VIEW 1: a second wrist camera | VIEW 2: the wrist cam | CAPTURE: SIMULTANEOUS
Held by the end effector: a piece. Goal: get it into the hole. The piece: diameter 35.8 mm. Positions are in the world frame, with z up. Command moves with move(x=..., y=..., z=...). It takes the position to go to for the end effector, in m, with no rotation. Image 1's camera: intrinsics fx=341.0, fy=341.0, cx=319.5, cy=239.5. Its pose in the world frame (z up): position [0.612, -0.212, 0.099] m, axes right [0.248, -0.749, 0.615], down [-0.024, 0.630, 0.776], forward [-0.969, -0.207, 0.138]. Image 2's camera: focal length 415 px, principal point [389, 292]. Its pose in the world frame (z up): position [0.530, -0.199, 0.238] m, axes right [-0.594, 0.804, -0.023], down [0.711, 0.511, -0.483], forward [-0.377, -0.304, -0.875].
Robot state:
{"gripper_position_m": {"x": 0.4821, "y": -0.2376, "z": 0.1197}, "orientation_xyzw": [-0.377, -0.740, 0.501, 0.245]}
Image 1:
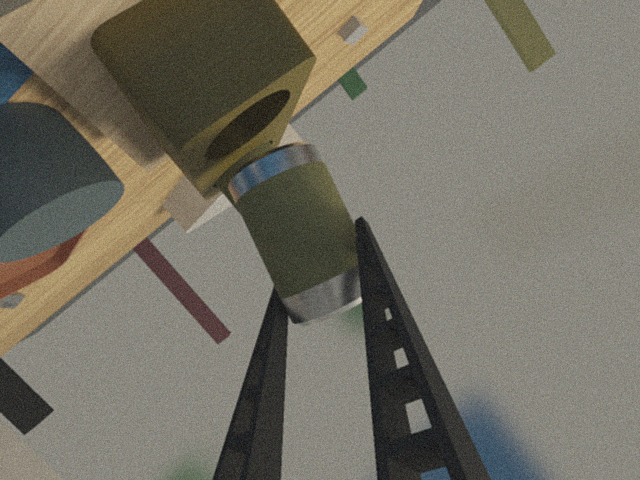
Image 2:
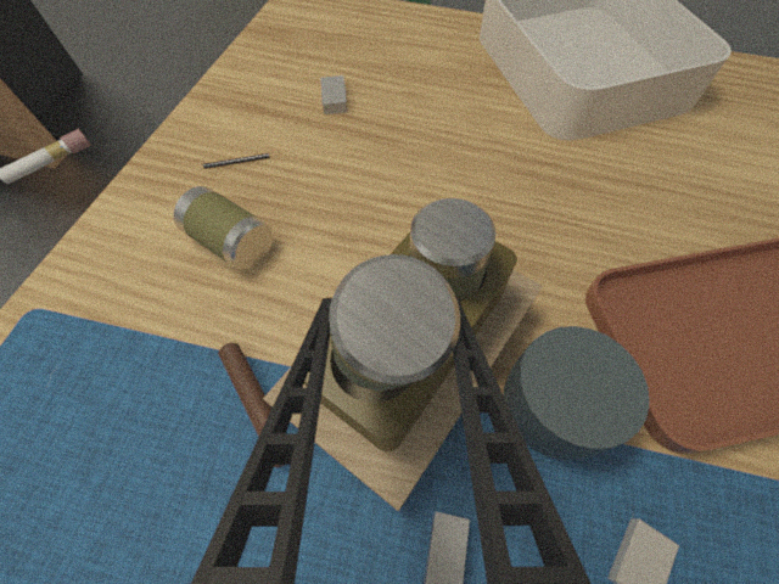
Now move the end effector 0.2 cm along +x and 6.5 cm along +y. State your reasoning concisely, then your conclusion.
Now at {"x": 0.4821, "y": -0.2376, "z": 0.1197}
Move by {"x": 0.0020, "y": 0.0650, "z": 0.0000}
x: 0.4821 + 0.0020 = 0.4841
y: -0.2376 + 0.0650 = -0.1726
z: 0.1197 + 0.0000 = 0.1197
Final answer: move(x=0.4841, y=-0.1726, z=0.1197)
